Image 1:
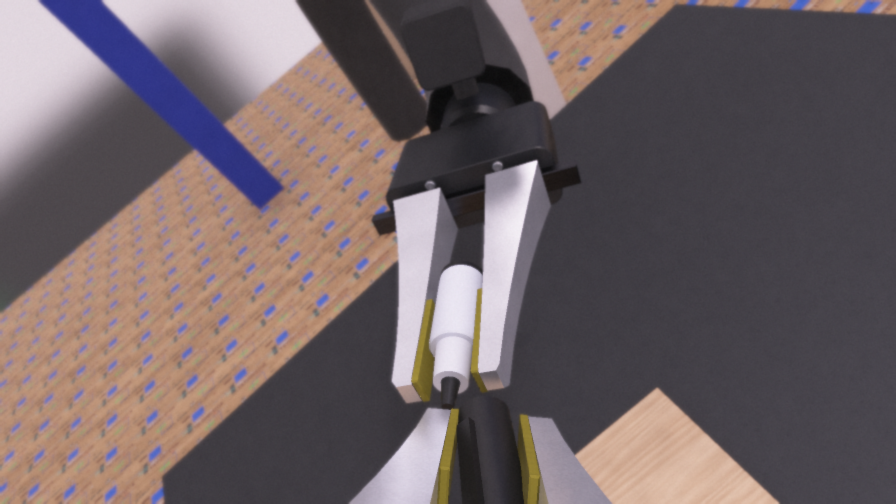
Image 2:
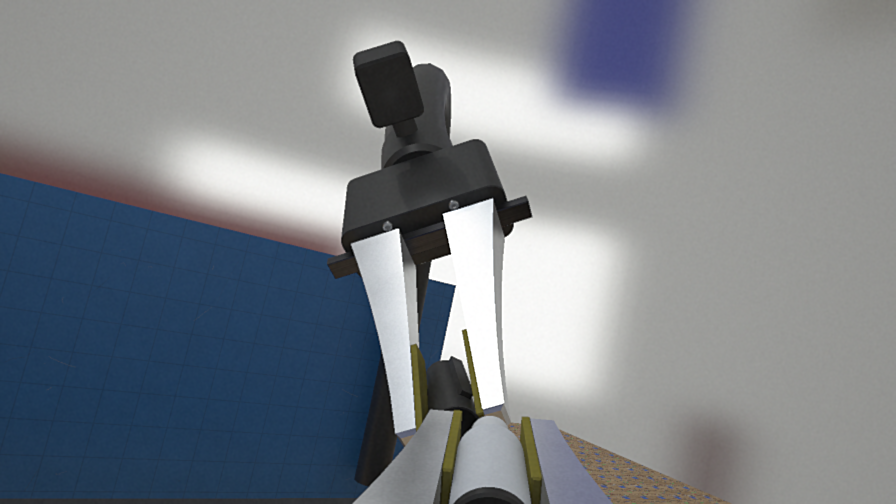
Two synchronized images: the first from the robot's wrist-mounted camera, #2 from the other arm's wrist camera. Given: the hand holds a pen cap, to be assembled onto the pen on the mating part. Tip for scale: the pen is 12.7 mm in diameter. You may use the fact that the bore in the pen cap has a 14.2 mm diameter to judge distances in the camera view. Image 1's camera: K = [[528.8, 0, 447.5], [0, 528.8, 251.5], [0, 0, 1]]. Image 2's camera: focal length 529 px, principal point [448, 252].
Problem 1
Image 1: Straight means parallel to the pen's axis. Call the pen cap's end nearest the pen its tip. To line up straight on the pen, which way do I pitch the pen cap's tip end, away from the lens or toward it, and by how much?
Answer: Toward the lens, 8.5°
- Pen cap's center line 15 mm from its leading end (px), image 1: [489, 455]
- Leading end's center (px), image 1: [483, 414]
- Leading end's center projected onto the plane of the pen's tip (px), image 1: [483, 410]
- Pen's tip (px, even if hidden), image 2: [490, 423]
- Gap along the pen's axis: 2 mm
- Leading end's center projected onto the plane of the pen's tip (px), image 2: [456, 432]
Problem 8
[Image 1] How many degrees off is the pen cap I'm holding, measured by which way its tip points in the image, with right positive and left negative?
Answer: -8.1°
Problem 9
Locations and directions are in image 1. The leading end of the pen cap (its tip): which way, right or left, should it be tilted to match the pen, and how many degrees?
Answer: Right, 8.1°
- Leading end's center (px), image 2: [457, 429]
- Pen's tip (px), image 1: [447, 407]
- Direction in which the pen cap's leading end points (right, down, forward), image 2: [0.10, 0.14, -0.99]
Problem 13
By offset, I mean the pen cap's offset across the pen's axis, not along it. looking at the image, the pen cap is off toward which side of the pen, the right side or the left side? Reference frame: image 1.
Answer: the right side
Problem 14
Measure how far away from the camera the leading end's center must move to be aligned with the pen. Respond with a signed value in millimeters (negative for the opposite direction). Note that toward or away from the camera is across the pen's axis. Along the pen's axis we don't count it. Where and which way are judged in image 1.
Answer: 0
